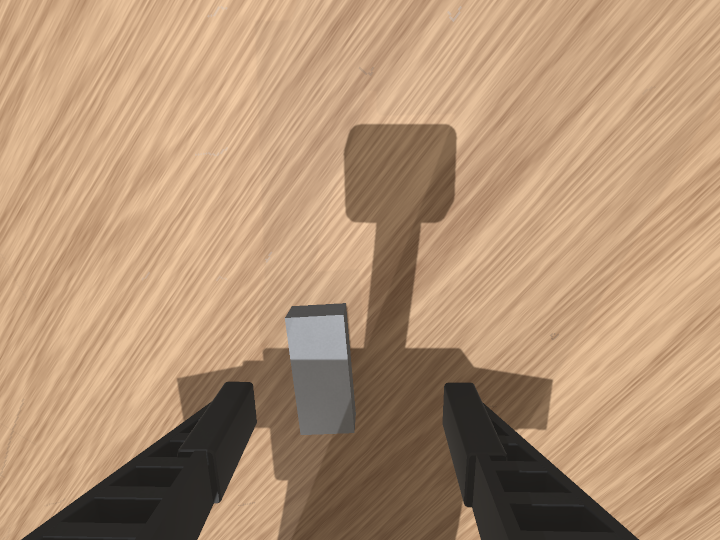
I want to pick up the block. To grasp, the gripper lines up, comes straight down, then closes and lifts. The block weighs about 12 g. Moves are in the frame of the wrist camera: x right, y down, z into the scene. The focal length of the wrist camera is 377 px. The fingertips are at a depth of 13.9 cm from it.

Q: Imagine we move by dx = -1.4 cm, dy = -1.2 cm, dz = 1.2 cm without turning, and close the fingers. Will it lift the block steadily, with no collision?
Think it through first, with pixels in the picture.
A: Open fingertips: [229, 361] and [401, 361]
Their height above the table: 0.5 cm
Way in: clear.
The fingers overlap it by 0.7 cm from their tips.
Width at the pads: 2.1 cm
Once gripped, the pads press on it head-on.
Weight: about 12 g
Center of mass: [323, 369], 0.3 cm horizontally from the middle of where it's gripped
The pads can hold that.
Answer: Yes.
